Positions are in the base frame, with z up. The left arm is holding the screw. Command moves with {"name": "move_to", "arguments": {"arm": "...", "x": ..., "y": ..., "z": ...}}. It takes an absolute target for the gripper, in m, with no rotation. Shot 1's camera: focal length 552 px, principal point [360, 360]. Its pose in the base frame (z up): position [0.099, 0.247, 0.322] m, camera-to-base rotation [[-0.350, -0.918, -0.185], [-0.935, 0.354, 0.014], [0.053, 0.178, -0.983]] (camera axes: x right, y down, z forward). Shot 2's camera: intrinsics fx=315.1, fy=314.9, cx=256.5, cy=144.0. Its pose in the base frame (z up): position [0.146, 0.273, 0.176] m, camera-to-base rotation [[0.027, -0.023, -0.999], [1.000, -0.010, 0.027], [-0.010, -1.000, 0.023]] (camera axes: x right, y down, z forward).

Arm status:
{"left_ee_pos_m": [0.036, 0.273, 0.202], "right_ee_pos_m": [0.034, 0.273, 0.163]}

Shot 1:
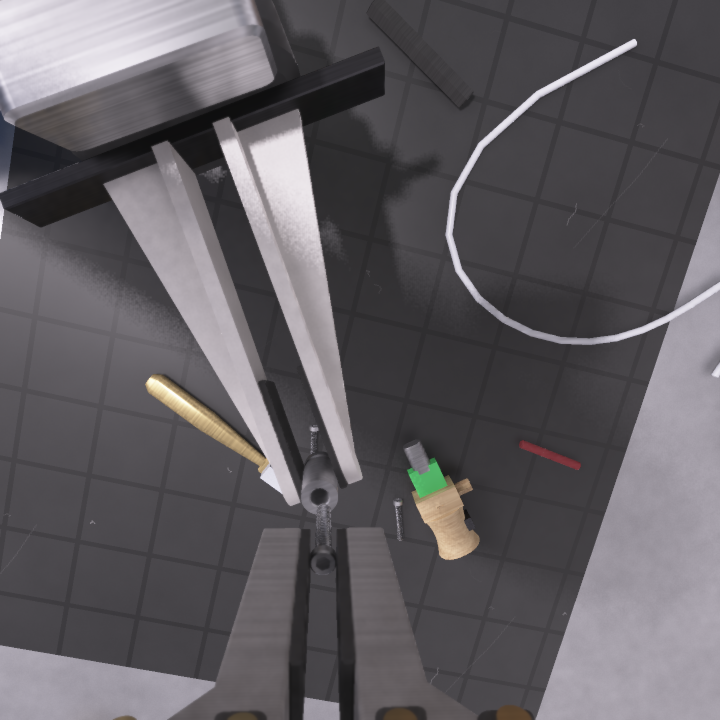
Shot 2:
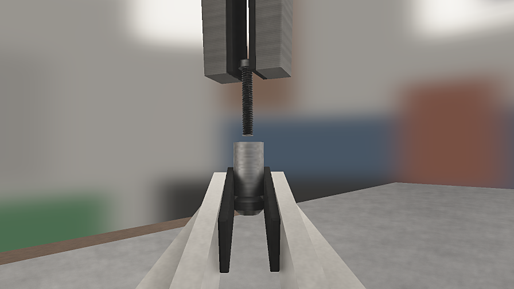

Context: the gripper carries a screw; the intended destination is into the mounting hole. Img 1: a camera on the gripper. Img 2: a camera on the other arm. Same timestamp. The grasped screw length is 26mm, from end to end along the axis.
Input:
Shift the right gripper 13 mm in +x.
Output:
{"name": "move_to", "arguments": {"arm": "right", "x": 0.047, "y": 0.273, "z": 0.163}}
